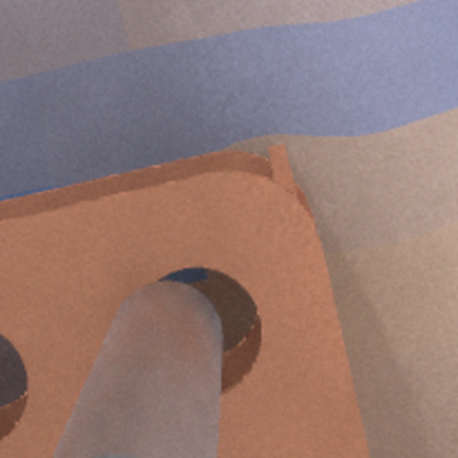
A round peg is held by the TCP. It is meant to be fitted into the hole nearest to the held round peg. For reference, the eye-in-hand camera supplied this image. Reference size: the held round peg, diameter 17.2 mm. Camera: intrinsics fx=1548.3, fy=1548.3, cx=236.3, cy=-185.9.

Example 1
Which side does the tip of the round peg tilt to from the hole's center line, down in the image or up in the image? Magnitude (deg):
down, 4.6°
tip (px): (166, 339)
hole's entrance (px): (196, 333)
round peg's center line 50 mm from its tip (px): (148, 417)
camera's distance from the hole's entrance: 25.1 cm
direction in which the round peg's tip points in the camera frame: [0.00, 0.15, 0.99]

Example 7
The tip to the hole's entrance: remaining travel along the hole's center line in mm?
Can't tell exactly from nearly end-on: probably 0 to 12 mm. A look from the side would help.
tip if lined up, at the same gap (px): (196, 337)
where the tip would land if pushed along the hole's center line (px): (167, 335)
